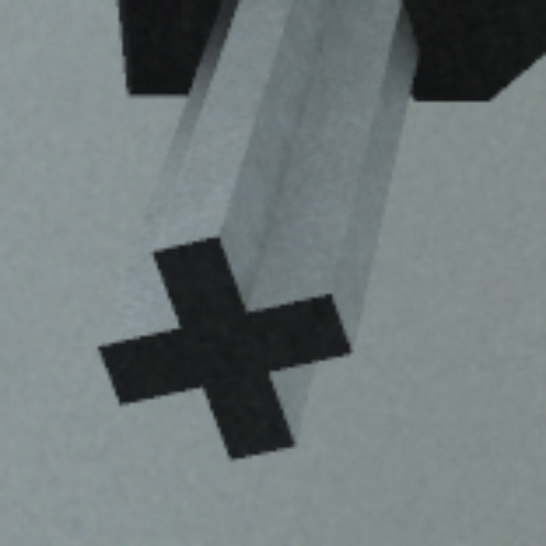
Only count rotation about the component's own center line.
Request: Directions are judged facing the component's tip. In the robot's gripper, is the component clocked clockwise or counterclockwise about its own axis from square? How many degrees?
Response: counterclockwise, 12 degrees

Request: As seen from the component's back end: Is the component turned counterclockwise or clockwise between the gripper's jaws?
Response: clockwise
